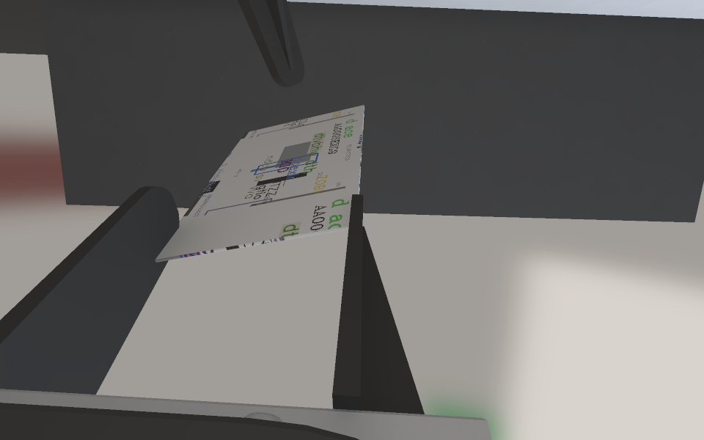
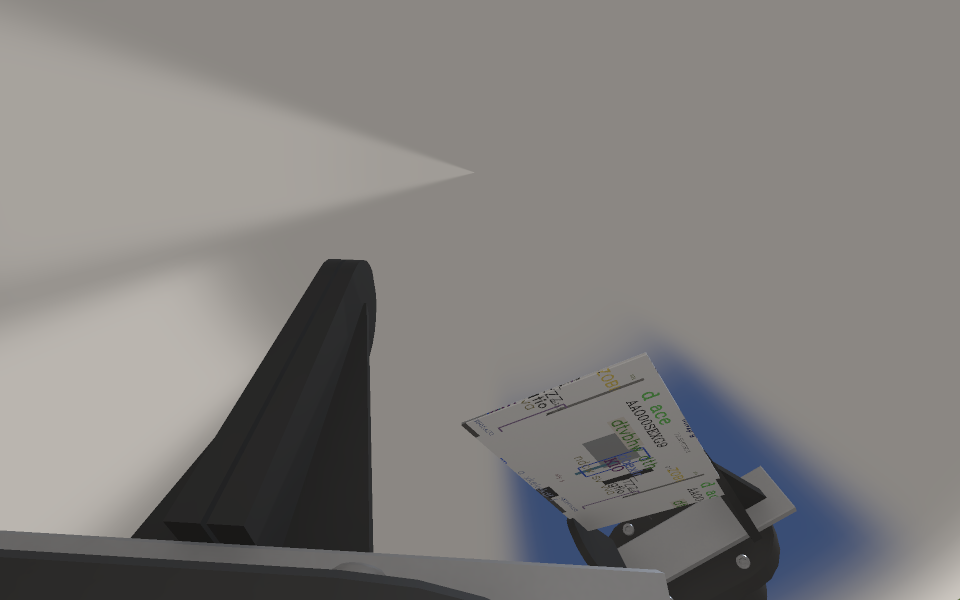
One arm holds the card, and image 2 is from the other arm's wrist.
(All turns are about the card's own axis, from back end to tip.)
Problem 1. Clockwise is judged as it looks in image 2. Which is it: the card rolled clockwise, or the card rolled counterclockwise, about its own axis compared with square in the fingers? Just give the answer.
Clockwise
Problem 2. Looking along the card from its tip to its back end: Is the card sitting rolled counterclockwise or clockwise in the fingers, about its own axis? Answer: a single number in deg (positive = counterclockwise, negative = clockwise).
-15
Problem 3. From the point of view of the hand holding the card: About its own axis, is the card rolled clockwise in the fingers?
No
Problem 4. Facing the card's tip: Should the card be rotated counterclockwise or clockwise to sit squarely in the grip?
Counterclockwise
